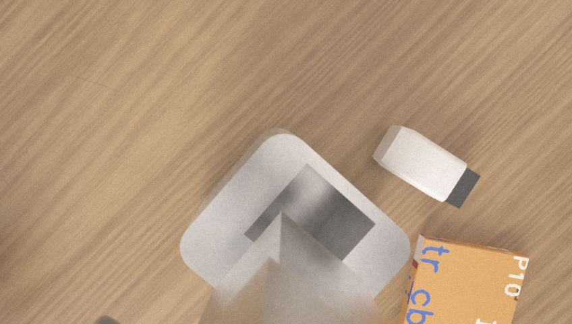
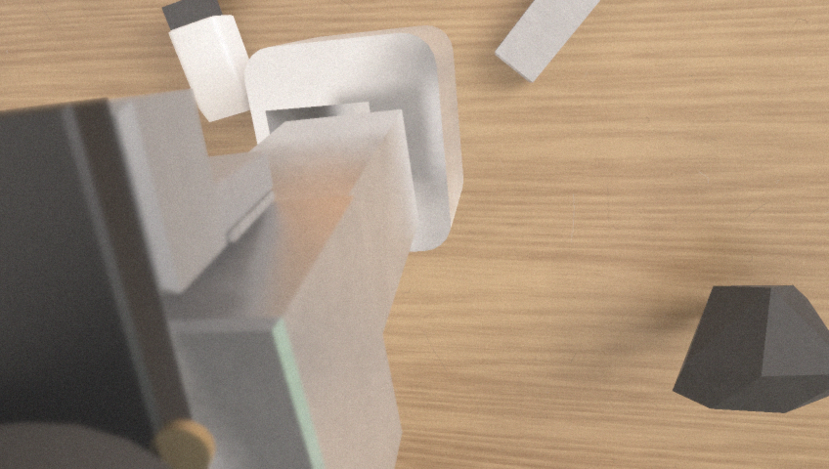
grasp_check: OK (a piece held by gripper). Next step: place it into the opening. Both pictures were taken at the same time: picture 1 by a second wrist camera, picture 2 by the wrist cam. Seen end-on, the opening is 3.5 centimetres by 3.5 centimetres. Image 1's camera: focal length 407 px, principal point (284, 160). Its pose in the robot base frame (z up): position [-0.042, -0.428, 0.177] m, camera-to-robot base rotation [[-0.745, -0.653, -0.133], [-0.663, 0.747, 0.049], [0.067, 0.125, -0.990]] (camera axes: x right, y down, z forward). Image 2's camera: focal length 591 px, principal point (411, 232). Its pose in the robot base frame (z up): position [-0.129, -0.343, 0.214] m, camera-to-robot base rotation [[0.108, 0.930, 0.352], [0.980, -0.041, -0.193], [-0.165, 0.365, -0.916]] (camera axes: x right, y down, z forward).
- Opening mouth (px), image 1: (310, 229)
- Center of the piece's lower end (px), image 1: (287, 284)
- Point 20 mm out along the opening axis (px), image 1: (318, 247)
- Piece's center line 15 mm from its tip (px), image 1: (288, 304)
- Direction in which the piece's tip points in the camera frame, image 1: [0.00, -0.07, 1.00]
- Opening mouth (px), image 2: (324, 159)
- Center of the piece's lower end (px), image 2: (353, 172)
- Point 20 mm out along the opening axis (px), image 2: (304, 176)
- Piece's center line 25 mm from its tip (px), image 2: (330, 207)
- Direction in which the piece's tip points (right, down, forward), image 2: [0.15, -0.45, 0.88]
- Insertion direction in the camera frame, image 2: [0.16, -0.37, 0.92]
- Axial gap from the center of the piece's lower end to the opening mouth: 21 mm
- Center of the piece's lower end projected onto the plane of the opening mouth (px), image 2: (370, 154)
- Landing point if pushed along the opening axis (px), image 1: (283, 260)
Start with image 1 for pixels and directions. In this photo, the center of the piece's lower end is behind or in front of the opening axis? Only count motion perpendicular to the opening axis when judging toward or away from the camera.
Behind
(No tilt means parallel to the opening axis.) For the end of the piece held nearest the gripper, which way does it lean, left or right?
left
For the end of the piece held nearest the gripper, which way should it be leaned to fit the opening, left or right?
right
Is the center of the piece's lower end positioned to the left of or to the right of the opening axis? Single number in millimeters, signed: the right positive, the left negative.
-13
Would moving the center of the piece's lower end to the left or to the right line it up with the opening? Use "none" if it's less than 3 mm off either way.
Right
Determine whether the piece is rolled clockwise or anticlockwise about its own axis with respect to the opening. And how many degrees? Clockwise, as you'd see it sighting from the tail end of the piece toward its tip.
1 degree anticlockwise
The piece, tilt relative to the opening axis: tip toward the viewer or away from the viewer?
Away
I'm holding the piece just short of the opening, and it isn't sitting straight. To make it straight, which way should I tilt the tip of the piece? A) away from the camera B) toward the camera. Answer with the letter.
B
